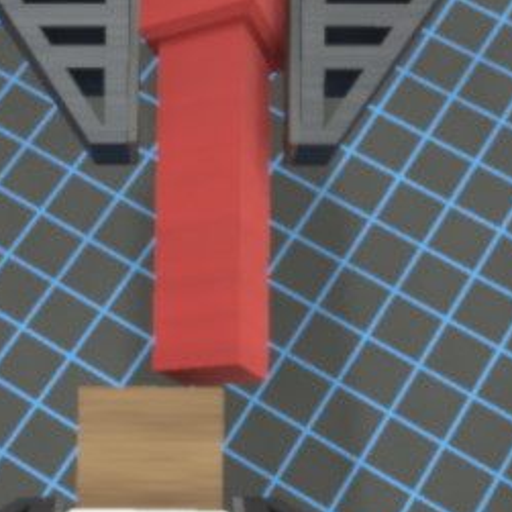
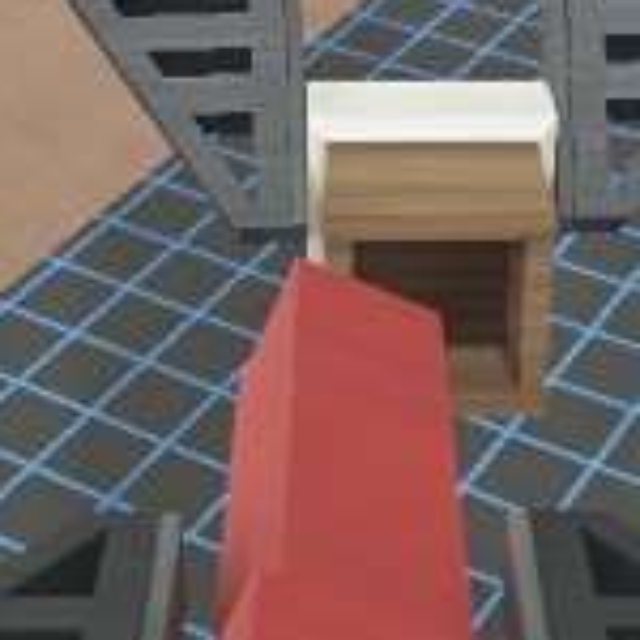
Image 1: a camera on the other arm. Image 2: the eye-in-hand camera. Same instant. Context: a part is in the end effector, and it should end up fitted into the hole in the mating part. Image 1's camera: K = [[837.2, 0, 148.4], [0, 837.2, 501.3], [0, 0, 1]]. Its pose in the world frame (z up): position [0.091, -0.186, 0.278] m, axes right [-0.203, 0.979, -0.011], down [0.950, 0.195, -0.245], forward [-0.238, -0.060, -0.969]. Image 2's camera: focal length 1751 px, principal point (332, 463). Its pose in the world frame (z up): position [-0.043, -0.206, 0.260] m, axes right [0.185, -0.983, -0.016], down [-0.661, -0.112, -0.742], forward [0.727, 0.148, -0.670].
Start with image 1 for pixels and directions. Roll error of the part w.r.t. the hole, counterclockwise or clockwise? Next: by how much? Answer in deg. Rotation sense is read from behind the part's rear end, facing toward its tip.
24 deg clockwise
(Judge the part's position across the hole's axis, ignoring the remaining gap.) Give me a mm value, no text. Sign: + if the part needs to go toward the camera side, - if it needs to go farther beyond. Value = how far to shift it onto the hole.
0.8
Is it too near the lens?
No
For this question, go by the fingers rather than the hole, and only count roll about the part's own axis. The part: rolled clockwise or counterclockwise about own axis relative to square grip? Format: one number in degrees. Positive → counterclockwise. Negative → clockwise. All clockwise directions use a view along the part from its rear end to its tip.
-24
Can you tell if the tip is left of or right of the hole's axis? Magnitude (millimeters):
7.0 mm right
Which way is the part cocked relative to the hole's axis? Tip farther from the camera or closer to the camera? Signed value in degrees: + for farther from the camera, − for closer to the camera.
0
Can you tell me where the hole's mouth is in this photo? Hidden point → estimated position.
(152, 399)
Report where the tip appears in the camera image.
(211, 376)
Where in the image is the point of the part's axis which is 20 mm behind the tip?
(213, 213)
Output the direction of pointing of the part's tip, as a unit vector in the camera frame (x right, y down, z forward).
[-0.02, 1.00, -0.06]
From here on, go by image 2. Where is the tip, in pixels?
(338, 349)
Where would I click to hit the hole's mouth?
(437, 318)
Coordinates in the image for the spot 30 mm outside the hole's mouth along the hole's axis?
(462, 558)
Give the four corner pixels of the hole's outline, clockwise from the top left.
(352, 240), (527, 239), (518, 393), (352, 394)
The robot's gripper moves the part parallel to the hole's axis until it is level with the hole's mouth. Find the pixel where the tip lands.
(338, 328)
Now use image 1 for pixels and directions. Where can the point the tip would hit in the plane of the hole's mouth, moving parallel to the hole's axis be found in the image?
(211, 401)
